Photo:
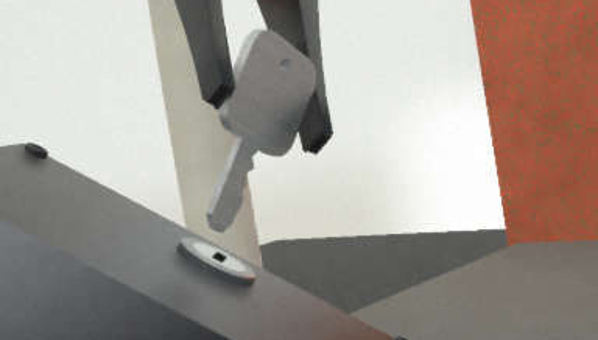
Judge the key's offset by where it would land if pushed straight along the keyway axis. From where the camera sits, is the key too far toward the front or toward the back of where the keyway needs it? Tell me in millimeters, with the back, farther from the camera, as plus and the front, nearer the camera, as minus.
-3 mm

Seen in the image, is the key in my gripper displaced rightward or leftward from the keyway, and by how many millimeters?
Leftward, 4 mm

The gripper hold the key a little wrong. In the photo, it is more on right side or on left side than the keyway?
Left side

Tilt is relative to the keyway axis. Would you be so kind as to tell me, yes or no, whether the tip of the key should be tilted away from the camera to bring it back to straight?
Yes

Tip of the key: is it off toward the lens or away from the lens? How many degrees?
Toward the lens, 15.8°

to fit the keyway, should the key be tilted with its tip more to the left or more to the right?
left
